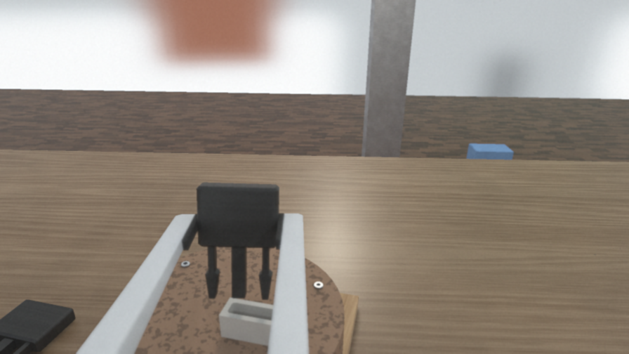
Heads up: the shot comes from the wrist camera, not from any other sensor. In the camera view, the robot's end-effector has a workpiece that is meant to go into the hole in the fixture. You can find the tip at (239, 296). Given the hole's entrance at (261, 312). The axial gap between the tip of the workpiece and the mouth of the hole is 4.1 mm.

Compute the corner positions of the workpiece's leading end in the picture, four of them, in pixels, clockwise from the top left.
(211, 292), (269, 293), (268, 299), (208, 298)

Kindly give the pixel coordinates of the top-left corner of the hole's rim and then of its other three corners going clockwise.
(232, 302), (297, 313), (293, 324), (226, 312)

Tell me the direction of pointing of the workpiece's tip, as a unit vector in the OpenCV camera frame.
[-0.03, 0.98, 0.22]

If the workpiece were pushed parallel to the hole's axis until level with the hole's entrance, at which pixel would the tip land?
(240, 304)

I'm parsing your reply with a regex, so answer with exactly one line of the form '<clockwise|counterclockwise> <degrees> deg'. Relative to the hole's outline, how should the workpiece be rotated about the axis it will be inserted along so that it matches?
clockwise 14 deg

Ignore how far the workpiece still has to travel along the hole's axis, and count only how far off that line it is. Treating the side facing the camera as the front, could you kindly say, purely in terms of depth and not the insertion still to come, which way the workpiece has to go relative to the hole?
Toward the front

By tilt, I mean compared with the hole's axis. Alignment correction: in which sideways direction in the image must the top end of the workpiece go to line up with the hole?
Left

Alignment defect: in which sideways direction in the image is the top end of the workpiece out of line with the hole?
Right

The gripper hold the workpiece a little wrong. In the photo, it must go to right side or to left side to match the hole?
Right side

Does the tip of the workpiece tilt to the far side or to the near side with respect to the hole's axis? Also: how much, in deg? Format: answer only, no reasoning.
near side, 11 deg

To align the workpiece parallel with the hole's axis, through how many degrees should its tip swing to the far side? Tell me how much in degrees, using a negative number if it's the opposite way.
+11
